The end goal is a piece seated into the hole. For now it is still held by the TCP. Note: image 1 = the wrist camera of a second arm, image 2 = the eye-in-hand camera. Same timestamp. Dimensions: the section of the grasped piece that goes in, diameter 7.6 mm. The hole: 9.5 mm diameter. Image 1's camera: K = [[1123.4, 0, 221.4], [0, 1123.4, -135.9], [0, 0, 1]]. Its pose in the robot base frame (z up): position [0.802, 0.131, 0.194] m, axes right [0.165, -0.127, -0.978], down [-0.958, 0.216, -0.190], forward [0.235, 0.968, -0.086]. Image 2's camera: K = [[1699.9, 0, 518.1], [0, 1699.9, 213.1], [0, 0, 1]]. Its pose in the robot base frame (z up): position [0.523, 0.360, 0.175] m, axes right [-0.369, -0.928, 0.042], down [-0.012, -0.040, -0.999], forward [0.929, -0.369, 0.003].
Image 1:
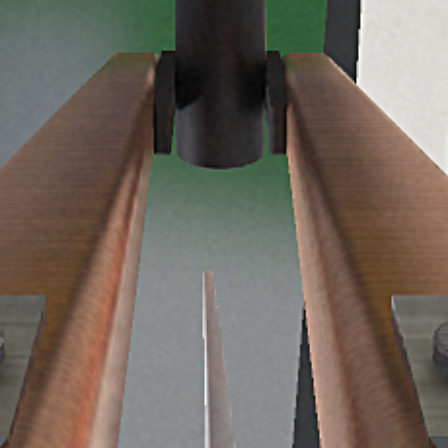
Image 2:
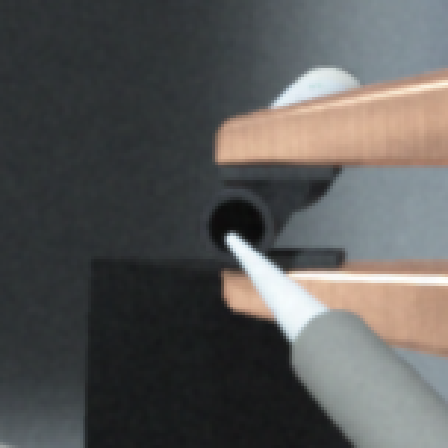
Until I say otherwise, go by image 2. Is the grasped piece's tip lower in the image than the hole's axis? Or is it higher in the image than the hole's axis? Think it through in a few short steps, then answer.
Tip at (231, 239), hole at (237, 227)
Gap along the axis ≈ 17.6 mm
Pushed straight in, it lands at (249, 216)
Its miss has a component of 10.9 px up in the image
Scale that way ≈ 5.97 px/mm
Offset = 10.9 / 5.97 = 1.8 mm
So: Higher

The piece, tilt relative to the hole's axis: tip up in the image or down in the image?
Up

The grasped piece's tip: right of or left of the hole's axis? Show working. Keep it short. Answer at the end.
Tip at (231, 239), hole at (237, 227)
Gap along the axis ≈ 17.6 mm
Pushed straight in, it lands at (249, 216)
Its miss has a component of 12.2 px right
Scale that way ≈ 6.1 px/mm
Offset = 12.2 / 6.1 = 2.0 mm
So: Right
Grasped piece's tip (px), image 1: (208, 272)
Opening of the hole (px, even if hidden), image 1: (220, 152)
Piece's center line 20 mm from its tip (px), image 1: (218, 419)
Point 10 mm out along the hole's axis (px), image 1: (220, 217)
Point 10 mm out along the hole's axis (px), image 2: (227, 240)
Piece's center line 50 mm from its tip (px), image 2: (325, 342)
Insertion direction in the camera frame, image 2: [0.00, -0.20, 0.98]
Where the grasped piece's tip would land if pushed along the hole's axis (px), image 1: (207, 158)

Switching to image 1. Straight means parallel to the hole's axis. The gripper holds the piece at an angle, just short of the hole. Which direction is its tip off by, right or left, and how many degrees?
Left, 4 degrees

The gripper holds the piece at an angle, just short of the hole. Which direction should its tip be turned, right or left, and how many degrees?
Right, 4 degrees
